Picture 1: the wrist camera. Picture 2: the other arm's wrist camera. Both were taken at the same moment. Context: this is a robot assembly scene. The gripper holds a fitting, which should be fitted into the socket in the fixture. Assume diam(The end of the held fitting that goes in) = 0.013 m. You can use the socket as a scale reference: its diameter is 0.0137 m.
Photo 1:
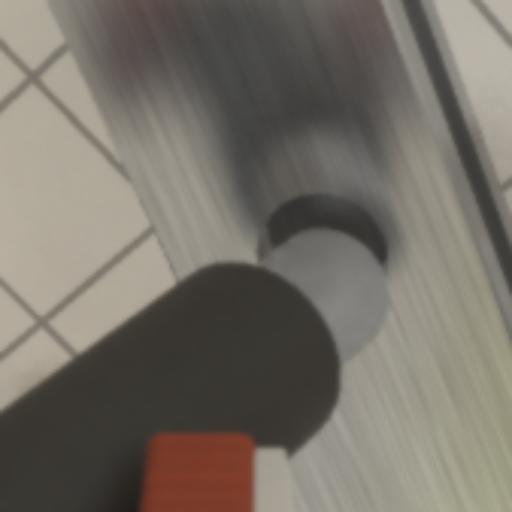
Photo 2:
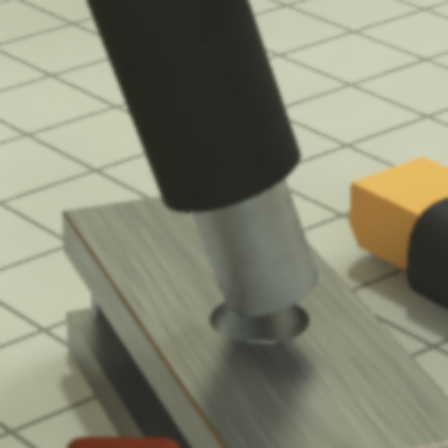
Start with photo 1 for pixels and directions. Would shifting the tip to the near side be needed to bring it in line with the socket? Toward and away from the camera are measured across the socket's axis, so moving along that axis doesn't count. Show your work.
Photo 1: tip at (333, 287), socket at (322, 255)
Photo 2: tip at (273, 291), socket at (259, 319)
Let g be the gap along the axis, d the offset away from photo 1's camera, and s the offset to the right in photo 1
s ≈ 2.0 mm
In photo 1 it looks 2.7 mm out along the axis: 0.43 g + 0.9 d - 0.01 s = 2.7
In photo 2 it looks 3.7 mm out along the axis: 0.88 g - 0.46 d - 0.13 s = 3.7
Solving: g = 4.9 mm, d = 0.7 mm
Answer: Yes
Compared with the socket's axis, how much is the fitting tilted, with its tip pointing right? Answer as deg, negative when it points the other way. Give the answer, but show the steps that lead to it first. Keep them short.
Tip at (333, 287)
30 mm back along its center line: (181, 413)
If it were straight, that would be at (290, 436)
The difference has a component of 111.0 px left
At about 11.5 px/mm, that's 111.0 / 11.5 = 9.7 mm
Its rear end leans asin(9.7 / 30) = 19° that way, so its tip points right
Answer: 19
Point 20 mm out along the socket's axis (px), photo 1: (294, 344)
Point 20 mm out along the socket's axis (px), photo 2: (262, 183)
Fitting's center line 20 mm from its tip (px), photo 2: (225, 158)
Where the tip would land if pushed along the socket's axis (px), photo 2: (272, 323)
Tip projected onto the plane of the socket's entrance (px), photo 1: (339, 267)
